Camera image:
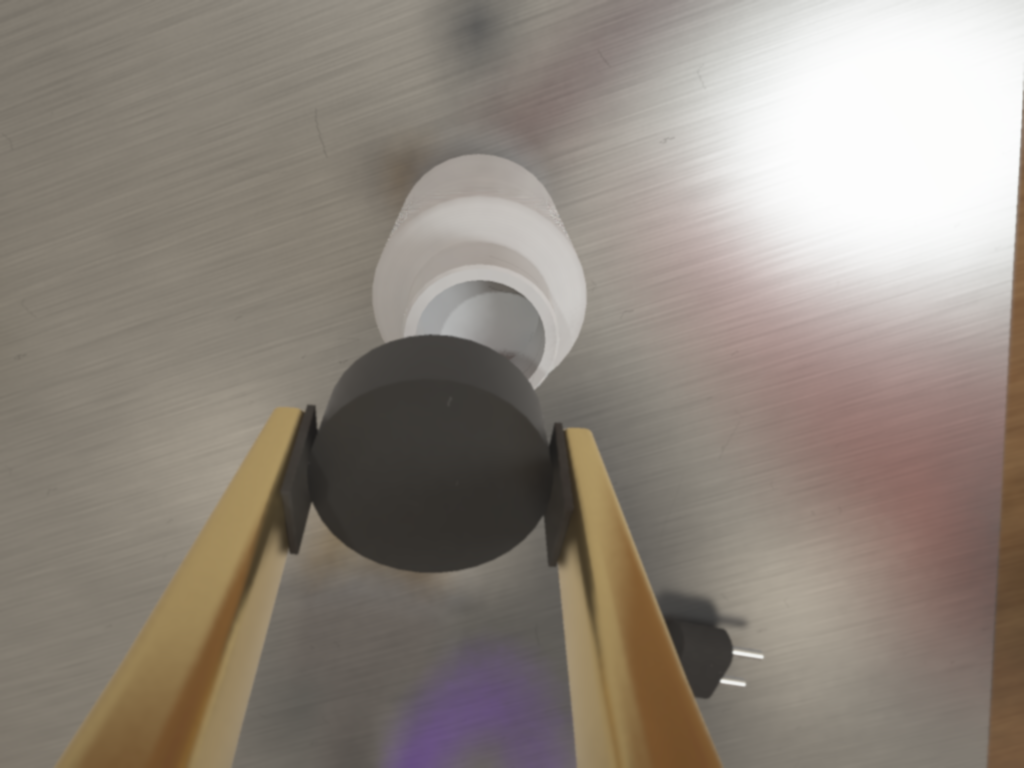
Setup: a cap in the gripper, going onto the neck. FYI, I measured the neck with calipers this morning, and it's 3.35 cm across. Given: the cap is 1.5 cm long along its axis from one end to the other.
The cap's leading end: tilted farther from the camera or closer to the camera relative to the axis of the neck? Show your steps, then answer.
Leading end at [436, 431]
10 mm back along its center line: [433, 466]
If it were straight, that would be at [432, 464]
The difference has a component of 1.7 px farther from the camera
At about 5.12 px/mm, that's 1.7 / 5.12 = 0.3 mm
Its tail end leans asin(0.3 / 10) = 2° that way, so its leading end points closer to the camera
Answer: closer
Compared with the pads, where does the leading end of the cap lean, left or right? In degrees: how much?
0°
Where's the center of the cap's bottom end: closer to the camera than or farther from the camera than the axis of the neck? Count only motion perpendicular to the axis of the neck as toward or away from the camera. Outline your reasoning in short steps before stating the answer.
Leading end at [436, 431], neck at [480, 342]
Gap along the axis ≈ 28.8 mm
Pushed straight on, it lands at [443, 359]
Its miss has a component of 19.3 px farther from the camera
Scale that way ≈ 4.27 px/mm
Offset = 19.3 / 4.27 = 4.5 mm
Answer: farther
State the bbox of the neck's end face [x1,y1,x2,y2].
[404, 269, 556, 407]
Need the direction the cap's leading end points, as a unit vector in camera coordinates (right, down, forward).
[-0.06, -0.50, 0.87]
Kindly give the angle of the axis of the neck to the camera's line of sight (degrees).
24
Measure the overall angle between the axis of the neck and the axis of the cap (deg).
2
